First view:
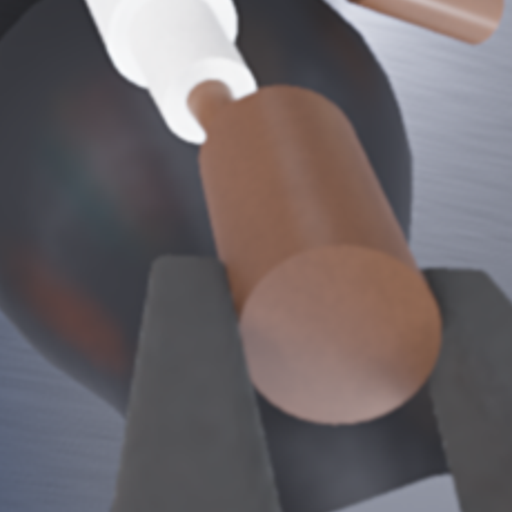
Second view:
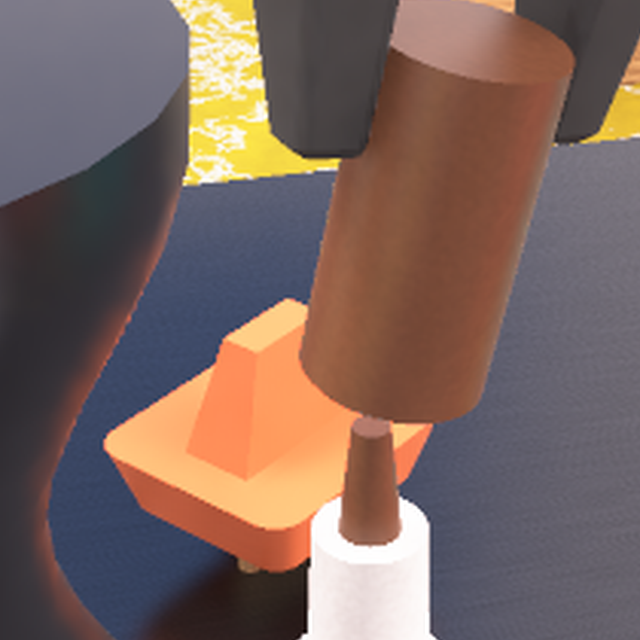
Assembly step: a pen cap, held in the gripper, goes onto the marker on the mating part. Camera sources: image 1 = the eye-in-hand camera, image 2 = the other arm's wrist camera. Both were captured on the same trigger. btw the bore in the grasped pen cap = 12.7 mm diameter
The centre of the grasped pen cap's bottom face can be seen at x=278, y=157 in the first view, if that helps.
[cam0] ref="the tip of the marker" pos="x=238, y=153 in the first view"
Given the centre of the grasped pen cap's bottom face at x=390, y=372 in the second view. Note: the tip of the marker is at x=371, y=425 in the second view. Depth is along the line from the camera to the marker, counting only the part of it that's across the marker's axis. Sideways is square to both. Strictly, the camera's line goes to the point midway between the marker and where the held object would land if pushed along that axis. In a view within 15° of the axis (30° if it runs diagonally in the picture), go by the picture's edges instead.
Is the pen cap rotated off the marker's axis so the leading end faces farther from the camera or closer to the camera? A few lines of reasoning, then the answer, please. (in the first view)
If it were straight, the pen cap would be seen about 37° from end-on
It's seen about 28° from end-on
Its rear end leans 37 - 28 = 9° closer to the camera, so its leading end points farther from the camera
Answer: Farther

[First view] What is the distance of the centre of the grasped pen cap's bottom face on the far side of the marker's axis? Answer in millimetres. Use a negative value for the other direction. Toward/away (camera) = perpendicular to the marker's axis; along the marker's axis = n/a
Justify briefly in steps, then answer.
The first view: leading end at x=278, y=157, marker at x=238, y=153
The second view: leading end at x=390, y=372, marker at x=371, y=425
Let g be the gap along the axis, d the offset away from the first view's camera, and s the offset to the right in the first view
s ≈ 3.2 mm
In the first view it looks 2.0 mm out along the axis: 0.59 g + 0.81 d - 0.02 s = 2.0
In the second view it looks 1.5 mm across the axis (right is positive): -0.87 d - 0.49 s = 1.5
Solving: g = 8.3 mm, d = -3.5 mm
Answer: -3.5

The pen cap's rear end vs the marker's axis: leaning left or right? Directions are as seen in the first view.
Left

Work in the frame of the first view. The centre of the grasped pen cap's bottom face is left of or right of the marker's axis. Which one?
Right
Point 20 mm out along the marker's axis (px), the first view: x=303, y=272
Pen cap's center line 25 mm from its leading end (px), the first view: x=328, y=303
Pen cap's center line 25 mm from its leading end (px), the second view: x=459, y=91
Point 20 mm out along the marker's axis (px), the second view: x=374, y=219
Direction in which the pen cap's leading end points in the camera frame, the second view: [-0.21, 0.82, 0.53]
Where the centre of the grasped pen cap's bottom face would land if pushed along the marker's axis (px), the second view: x=388, y=456
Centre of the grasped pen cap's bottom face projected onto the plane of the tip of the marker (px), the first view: x=252, y=113

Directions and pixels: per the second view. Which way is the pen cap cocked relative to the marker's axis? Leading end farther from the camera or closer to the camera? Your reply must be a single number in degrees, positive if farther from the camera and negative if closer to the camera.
-1
